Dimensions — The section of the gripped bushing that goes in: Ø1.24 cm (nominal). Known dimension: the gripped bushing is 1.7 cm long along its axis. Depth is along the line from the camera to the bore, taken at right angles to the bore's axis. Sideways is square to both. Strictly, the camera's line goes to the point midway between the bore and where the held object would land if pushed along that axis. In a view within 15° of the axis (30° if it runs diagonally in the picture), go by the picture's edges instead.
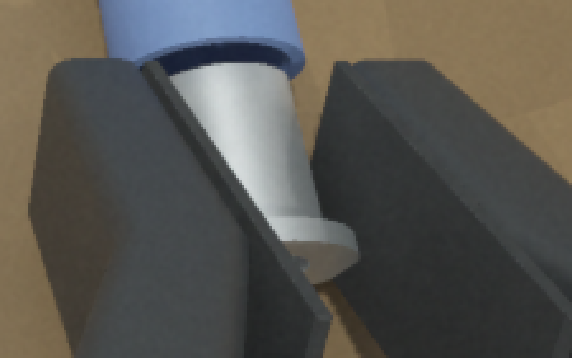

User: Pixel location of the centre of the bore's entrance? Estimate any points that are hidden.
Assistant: (208, 74)

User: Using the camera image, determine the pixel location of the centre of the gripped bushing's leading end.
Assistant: (216, 90)

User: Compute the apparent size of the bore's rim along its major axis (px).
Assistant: 152 px

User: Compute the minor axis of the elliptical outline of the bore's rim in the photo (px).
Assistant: 54 px

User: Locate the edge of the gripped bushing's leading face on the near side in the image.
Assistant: (211, 65)

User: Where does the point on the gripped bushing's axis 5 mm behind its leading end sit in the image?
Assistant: (227, 141)

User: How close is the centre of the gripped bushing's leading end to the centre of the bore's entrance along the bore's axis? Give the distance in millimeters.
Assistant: 1.2 mm

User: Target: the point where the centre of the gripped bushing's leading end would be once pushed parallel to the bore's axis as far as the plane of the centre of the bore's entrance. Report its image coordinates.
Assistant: (214, 79)

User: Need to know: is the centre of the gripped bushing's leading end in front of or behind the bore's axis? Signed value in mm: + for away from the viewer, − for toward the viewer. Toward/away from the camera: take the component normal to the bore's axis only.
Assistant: +1.3

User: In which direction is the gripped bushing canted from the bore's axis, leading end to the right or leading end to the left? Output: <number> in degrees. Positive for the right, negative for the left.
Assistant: 0
